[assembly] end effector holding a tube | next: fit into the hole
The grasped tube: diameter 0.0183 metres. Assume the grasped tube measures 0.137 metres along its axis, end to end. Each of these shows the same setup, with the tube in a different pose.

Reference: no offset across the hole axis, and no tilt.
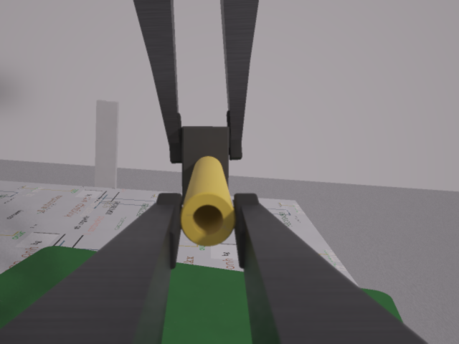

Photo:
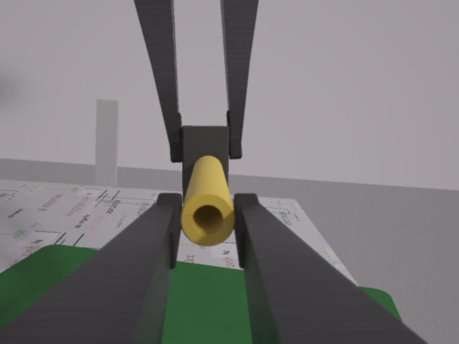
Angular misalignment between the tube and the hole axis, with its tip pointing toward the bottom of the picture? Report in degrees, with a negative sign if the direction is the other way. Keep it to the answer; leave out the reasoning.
0.0

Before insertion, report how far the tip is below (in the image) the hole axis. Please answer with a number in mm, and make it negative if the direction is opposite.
-0.1

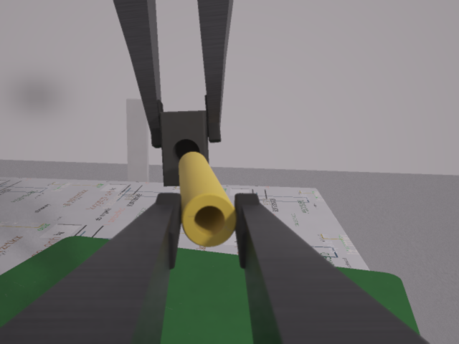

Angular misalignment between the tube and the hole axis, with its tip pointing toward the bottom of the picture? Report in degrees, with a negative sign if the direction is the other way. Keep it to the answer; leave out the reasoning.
-0.6

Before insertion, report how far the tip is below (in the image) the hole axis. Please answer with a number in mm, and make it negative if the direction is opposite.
7.1

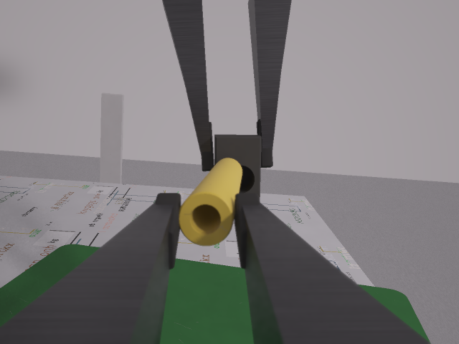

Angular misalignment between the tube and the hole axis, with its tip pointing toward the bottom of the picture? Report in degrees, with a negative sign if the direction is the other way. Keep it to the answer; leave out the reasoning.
1.8

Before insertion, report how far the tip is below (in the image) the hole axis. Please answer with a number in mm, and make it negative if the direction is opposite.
-5.2

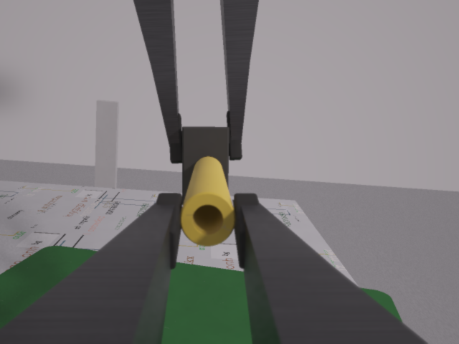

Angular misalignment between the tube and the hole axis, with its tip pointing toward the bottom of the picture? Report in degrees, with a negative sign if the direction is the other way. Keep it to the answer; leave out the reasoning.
0.1

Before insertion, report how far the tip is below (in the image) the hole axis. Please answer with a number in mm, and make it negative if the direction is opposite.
0.0
